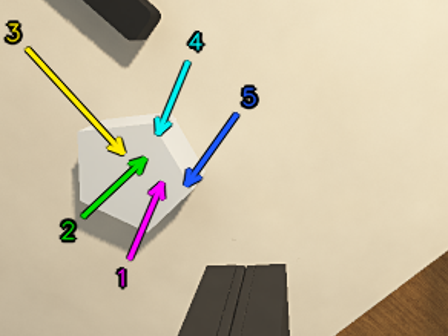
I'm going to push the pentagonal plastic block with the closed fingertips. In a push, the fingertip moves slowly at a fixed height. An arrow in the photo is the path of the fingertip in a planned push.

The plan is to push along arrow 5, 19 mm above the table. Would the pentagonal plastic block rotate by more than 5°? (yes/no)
yes
